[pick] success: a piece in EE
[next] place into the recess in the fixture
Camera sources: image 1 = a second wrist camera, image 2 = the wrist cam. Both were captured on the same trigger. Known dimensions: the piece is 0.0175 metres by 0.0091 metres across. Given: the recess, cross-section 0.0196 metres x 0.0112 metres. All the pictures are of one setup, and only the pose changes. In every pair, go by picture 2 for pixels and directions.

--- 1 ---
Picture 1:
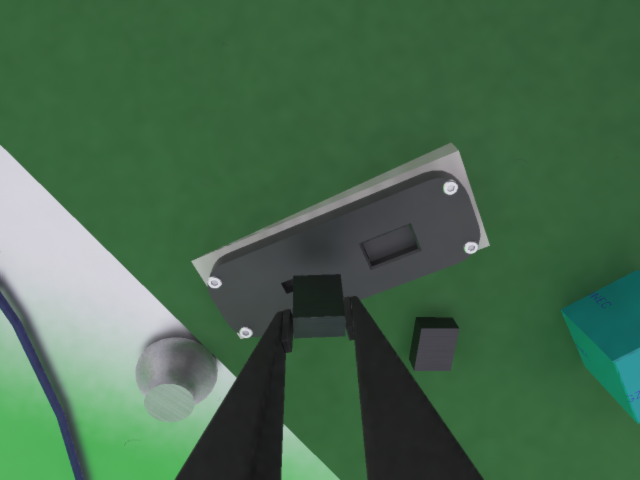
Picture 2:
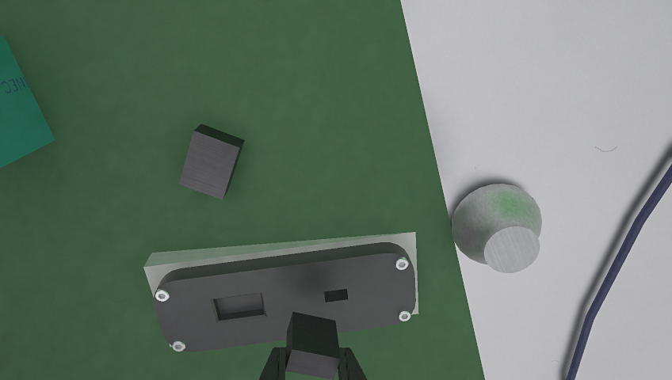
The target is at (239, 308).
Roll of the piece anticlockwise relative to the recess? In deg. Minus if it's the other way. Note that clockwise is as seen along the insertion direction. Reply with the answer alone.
-22.8

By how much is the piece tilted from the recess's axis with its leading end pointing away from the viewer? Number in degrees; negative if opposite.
+6.6

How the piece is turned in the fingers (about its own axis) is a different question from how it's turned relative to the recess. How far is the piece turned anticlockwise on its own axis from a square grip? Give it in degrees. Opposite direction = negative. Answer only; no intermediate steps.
-12.4

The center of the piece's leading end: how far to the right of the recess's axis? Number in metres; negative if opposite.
+0.030

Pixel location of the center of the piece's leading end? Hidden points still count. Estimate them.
(311, 325)

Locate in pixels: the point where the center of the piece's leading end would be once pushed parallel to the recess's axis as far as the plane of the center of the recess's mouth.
(310, 305)

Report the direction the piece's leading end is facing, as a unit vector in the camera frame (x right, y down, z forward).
[-0.08, -0.29, 0.95]

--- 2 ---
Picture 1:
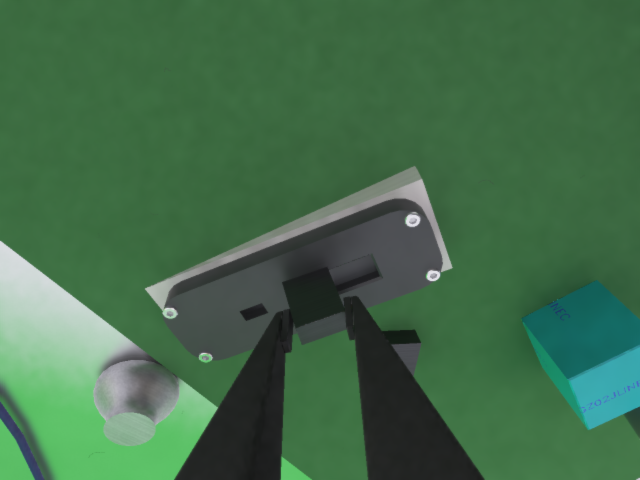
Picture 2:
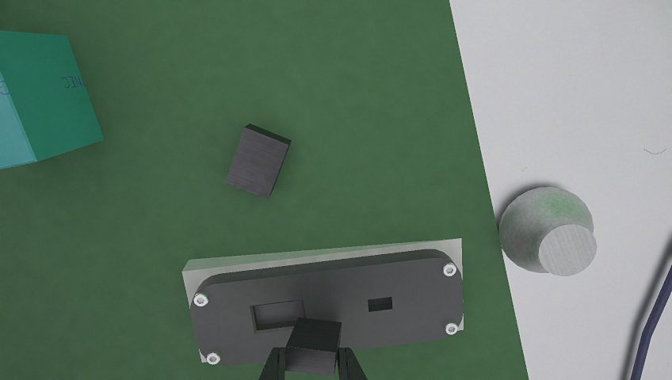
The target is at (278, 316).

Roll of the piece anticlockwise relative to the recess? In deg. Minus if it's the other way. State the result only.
-9.7

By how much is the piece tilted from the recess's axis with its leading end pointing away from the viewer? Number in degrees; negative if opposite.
+6.7

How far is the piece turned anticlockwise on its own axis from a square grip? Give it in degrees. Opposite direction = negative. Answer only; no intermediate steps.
-0.8

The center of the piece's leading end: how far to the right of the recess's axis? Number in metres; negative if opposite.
+0.016

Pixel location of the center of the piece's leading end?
(319, 330)

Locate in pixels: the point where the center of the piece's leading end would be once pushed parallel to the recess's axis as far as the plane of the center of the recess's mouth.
(318, 326)

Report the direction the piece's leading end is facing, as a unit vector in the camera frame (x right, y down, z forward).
[0.10, -0.15, 0.98]

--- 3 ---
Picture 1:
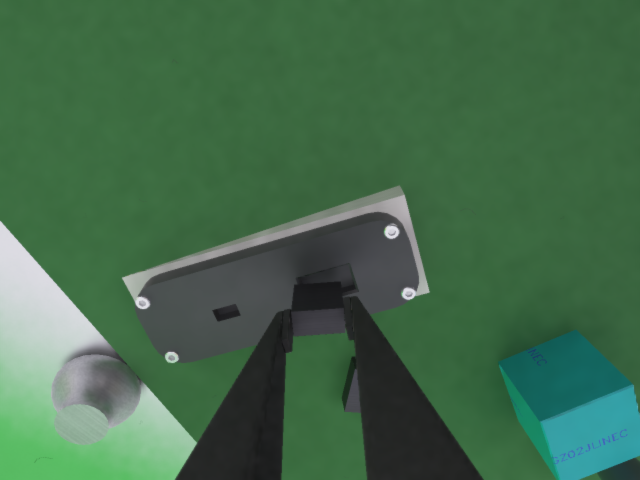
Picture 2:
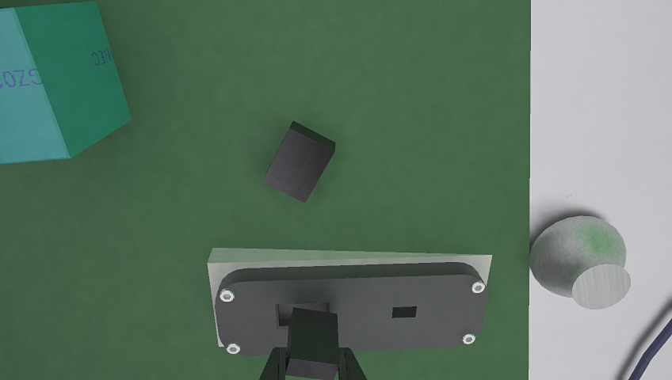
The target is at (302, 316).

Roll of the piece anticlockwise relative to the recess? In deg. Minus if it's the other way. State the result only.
-13.0

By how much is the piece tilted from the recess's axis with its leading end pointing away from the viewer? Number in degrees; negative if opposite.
-6.8

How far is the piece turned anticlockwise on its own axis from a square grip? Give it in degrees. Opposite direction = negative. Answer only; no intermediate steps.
-8.9

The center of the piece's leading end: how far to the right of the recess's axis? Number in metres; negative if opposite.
+0.004

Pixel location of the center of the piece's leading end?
(312, 318)

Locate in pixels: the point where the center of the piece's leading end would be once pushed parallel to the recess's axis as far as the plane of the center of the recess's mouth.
(312, 313)

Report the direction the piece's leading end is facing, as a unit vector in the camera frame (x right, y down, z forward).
[-0.03, -0.53, 0.85]

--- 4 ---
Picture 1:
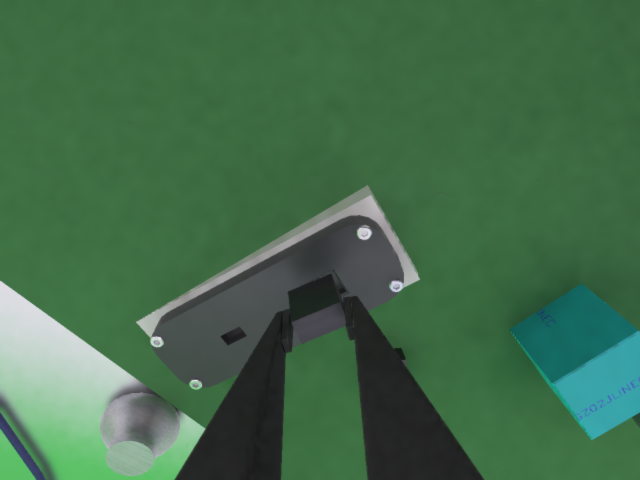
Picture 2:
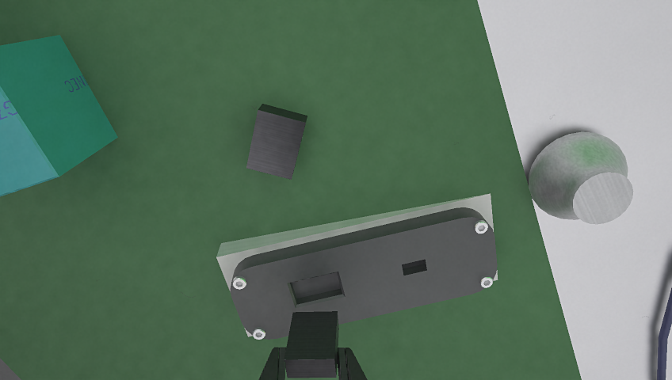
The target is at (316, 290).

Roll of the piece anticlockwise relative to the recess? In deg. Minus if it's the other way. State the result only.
-8.5

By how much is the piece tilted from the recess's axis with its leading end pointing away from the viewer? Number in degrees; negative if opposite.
-3.8

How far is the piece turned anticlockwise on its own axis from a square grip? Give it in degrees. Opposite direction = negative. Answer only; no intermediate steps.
+8.8

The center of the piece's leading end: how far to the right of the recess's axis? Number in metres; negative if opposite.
-0.001

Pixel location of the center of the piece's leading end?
(316, 320)

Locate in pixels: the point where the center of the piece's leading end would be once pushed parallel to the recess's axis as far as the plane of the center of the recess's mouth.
(315, 303)

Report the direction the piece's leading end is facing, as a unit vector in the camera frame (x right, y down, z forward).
[0.04, -0.47, 0.88]
